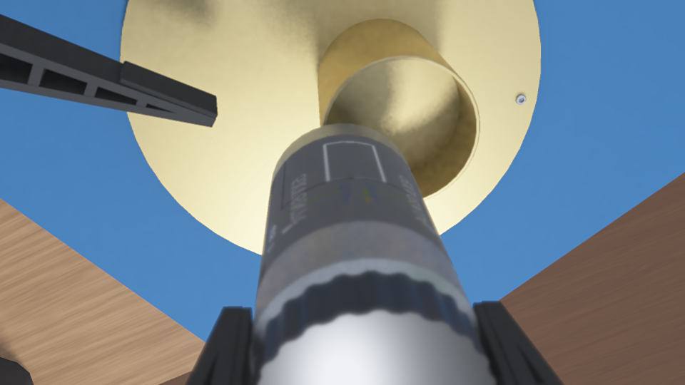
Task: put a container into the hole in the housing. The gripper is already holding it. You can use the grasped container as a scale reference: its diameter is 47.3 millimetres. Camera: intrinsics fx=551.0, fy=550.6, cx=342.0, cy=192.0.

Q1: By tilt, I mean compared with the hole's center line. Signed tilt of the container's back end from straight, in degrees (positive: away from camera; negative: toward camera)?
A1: -1.6°
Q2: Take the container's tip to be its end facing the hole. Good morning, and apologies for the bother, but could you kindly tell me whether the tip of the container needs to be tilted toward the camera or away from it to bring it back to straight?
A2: Toward
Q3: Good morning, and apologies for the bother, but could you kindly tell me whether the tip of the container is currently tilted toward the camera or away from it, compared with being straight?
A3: Away
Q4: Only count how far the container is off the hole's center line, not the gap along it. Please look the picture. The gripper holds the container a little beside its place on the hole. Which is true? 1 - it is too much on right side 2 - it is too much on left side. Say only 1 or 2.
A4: 2
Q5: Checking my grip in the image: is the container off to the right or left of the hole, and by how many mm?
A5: Left, 23 mm
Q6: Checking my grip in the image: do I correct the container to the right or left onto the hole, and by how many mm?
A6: Right, 23 mm
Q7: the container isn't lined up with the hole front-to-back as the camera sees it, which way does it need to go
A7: forward, toward the camera
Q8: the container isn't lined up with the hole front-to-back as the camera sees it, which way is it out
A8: back, away from the camera
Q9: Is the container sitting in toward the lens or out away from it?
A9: out
